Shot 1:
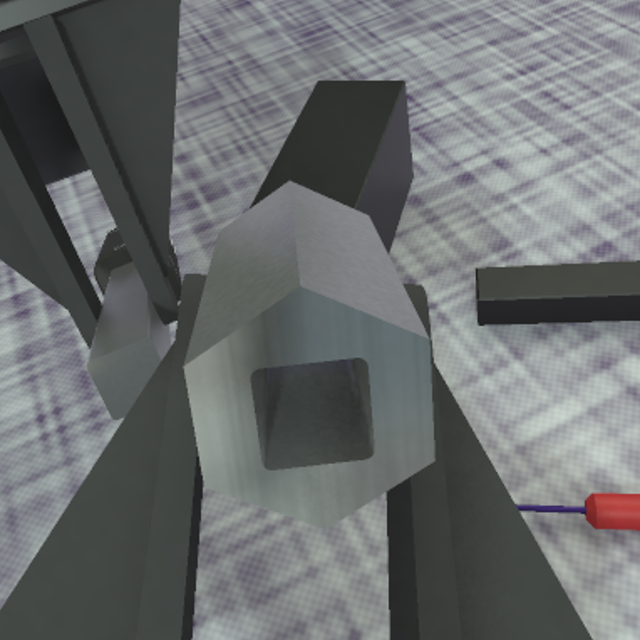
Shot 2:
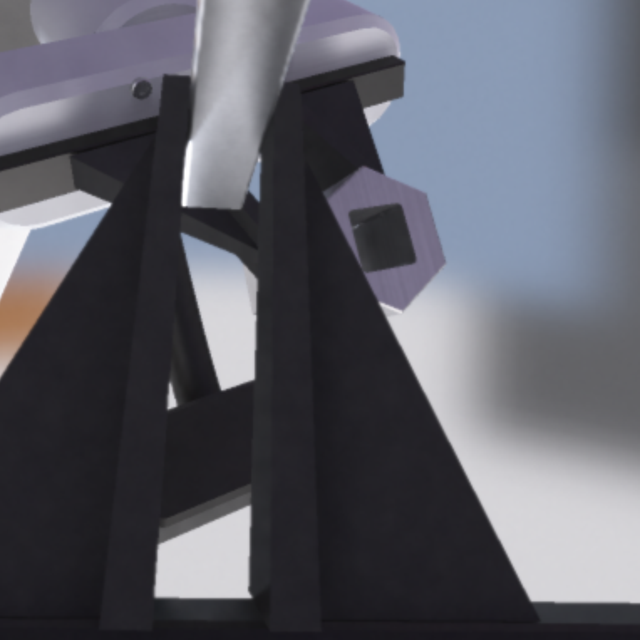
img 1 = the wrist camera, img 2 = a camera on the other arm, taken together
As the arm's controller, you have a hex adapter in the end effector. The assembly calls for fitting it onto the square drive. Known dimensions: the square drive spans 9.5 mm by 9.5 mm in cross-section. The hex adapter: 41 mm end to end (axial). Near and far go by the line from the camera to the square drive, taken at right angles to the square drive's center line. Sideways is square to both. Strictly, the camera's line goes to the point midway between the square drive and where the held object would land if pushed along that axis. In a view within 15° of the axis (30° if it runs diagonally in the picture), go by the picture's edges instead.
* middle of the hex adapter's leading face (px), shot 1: (298, 264)
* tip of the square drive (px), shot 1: (131, 379)
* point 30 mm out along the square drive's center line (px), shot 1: (124, 480)
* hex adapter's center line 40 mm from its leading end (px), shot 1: (313, 408)
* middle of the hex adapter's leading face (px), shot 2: (382, 236)
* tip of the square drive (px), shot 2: (213, 178)
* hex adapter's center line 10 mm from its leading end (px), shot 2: (355, 248)
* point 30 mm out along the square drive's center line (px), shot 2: (203, 231)
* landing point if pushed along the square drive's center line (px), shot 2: (388, 231)
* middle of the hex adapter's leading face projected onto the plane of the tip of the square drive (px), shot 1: (294, 259)

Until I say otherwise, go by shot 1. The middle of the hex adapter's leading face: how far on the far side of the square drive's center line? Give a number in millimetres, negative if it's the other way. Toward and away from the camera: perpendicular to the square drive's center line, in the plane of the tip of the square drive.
-9.6

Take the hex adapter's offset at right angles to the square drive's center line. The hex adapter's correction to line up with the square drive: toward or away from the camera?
Away

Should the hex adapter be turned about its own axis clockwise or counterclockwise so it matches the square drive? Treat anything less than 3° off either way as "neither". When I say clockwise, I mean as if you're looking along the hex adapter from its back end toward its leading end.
counterclockwise

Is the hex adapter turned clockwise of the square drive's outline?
Yes.

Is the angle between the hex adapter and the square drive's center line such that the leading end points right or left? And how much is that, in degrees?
right, 10.7°

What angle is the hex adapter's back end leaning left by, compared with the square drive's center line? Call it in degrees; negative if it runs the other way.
+10.7

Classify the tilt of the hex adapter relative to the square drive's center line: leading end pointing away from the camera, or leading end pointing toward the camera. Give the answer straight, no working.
toward

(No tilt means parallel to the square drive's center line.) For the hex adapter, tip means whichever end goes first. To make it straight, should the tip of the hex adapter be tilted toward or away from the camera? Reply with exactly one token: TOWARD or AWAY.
AWAY
